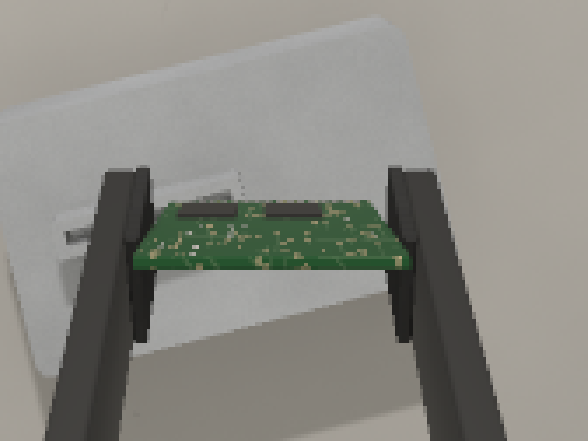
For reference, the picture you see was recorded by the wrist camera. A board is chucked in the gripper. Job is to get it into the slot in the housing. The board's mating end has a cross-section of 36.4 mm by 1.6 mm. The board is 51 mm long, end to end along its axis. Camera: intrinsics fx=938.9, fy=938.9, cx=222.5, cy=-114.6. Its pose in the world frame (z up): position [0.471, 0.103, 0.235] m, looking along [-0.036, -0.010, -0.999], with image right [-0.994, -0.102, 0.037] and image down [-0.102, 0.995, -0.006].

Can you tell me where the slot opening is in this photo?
(149, 218)
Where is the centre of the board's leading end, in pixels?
(269, 204)
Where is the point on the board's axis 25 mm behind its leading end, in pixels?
(269, 228)
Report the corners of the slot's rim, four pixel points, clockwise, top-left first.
(64, 232), (230, 189), (234, 204), (68, 246)
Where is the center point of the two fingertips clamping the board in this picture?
(269, 215)
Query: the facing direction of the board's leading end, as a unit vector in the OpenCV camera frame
[0.05, 0.18, 0.98]
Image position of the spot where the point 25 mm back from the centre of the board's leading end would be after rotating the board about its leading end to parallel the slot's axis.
(283, 257)
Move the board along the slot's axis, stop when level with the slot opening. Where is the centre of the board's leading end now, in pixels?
(254, 147)
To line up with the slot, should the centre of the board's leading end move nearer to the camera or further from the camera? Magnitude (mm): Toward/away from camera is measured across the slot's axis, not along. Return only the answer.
14.4 mm further
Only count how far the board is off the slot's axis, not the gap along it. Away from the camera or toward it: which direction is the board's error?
Toward the camera.
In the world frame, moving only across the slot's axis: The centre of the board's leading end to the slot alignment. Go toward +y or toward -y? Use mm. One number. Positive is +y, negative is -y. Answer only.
17.9
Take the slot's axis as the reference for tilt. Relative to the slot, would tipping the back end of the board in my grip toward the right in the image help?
Yes
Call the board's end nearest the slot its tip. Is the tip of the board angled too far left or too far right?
Too far right
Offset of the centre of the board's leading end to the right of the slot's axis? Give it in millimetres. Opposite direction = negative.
24.3
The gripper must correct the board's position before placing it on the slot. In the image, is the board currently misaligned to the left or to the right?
To the right
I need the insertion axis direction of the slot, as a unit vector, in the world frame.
[0.00, 0.00, -1.00]
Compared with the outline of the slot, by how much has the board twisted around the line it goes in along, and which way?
Clockwise, 13°.
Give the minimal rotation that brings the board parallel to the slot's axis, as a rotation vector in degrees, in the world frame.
[-10, -6, 0]
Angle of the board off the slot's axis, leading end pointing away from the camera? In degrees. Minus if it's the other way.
10
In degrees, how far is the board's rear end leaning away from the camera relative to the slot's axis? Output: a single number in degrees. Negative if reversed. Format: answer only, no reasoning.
-10
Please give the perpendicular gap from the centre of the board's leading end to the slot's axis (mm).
28.2
